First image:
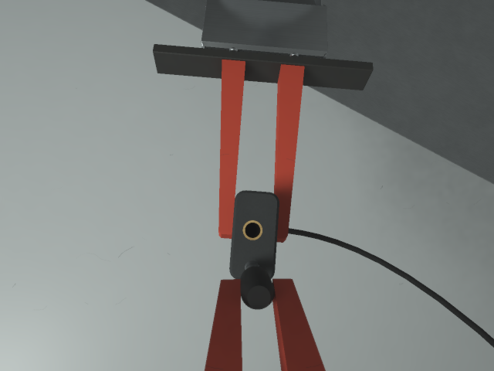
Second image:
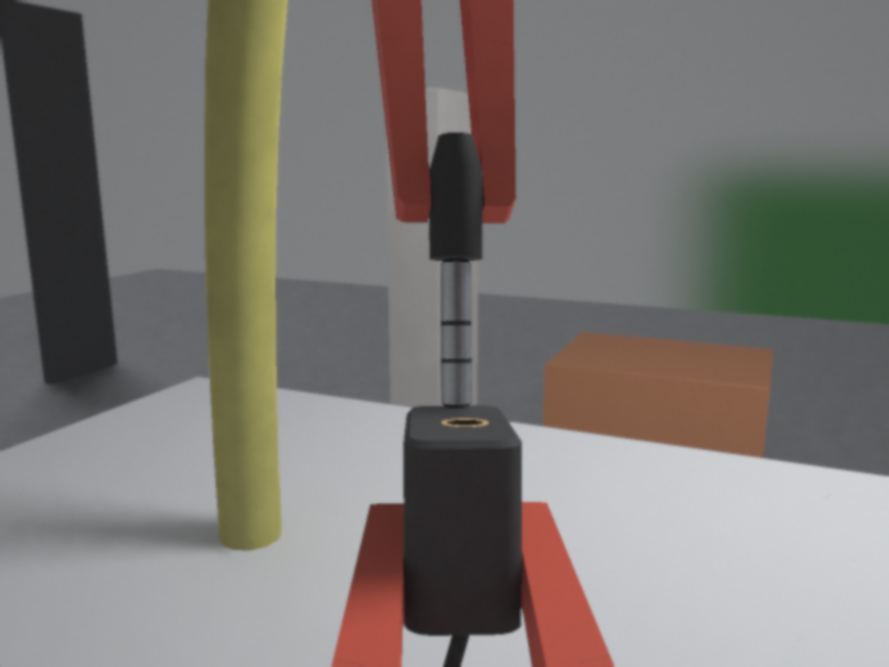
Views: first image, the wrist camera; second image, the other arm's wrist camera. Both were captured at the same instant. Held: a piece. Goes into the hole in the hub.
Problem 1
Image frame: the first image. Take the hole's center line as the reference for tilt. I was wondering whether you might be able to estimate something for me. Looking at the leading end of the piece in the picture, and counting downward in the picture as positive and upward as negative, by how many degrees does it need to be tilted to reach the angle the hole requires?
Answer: +4°

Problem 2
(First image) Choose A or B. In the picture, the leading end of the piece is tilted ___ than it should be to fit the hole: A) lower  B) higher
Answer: B

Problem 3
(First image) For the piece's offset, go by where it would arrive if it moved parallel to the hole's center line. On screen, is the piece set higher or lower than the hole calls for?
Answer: lower

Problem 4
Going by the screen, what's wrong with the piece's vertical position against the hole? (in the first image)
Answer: It's low
